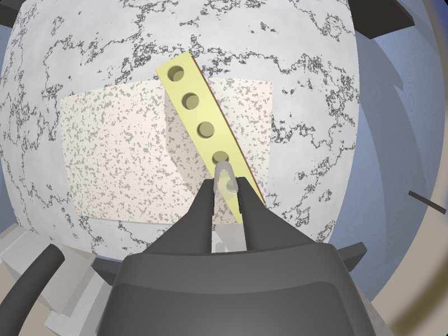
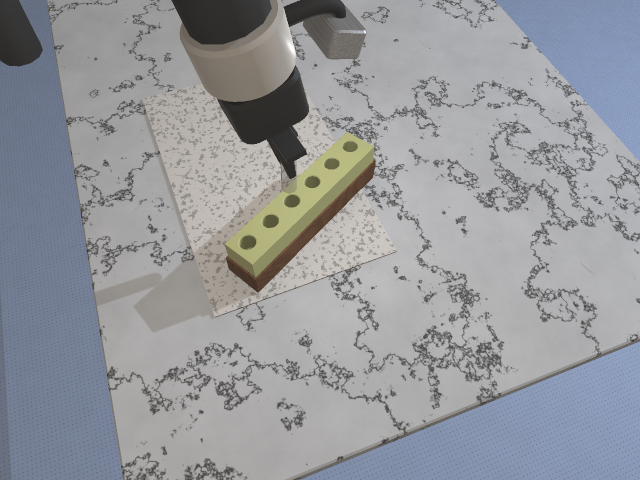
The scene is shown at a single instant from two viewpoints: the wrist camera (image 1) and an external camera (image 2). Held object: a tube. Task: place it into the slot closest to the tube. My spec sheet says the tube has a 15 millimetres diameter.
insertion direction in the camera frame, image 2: [0.03, 0.57, 0.82]
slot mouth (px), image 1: (220, 159)
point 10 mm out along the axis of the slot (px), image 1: (220, 162)
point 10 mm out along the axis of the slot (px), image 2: (290, 194)
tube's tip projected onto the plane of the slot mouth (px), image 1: (223, 161)
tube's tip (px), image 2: (289, 188)
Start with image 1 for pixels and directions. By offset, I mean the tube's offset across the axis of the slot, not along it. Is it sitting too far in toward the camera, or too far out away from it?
Too far out away from it
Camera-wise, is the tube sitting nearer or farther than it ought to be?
farther
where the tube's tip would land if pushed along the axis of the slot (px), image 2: (291, 203)
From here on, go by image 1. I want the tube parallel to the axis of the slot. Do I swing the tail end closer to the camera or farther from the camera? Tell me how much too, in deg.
farther, 3°
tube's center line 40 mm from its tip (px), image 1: (225, 183)
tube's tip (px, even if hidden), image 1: (223, 168)
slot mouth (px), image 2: (291, 200)
